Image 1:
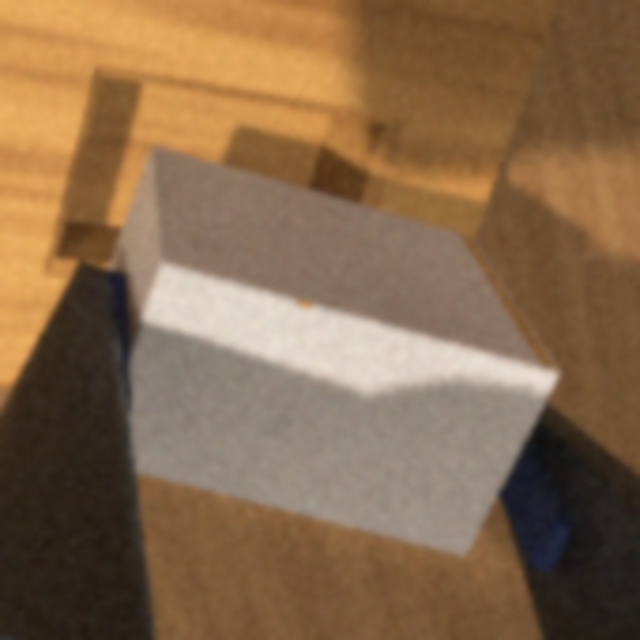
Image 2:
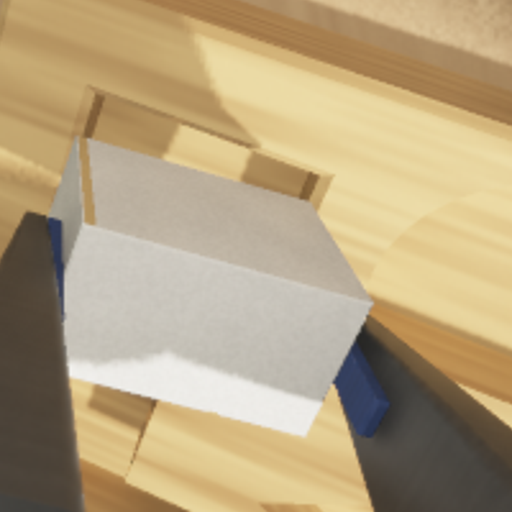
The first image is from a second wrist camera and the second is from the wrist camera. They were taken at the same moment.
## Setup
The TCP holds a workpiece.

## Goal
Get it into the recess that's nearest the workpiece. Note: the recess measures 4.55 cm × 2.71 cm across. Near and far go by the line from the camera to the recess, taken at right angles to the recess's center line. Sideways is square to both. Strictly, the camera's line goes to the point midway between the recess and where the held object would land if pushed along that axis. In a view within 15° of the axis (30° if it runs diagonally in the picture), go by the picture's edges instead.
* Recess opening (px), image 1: (230, 194)
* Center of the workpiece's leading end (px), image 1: (280, 272)
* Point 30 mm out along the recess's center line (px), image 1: (328, 290)
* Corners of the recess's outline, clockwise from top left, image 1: (106, 80), (392, 128), (338, 293), (59, 264)
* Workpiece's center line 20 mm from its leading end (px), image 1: (304, 356)
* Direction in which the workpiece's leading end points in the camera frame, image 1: [0.00, -0.35, 0.94]
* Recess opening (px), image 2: (181, 195)
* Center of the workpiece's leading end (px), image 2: (170, 228)
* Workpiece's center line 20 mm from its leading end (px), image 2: (187, 290)
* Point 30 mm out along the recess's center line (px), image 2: (152, 275)
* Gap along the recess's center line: 18.8 mm
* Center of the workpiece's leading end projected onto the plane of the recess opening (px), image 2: (187, 182)
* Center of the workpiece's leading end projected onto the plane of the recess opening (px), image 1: (224, 214)
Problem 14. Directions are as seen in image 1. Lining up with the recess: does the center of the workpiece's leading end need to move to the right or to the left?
Right
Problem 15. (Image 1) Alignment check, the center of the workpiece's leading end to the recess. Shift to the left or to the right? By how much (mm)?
2.7 mm right
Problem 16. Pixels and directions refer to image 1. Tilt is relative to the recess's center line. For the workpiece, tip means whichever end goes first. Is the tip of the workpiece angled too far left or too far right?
Too far right
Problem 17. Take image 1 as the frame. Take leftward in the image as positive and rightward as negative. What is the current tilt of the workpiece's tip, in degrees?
-13°
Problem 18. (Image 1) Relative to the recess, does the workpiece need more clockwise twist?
No.
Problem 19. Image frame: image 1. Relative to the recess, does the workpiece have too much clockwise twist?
Yes.
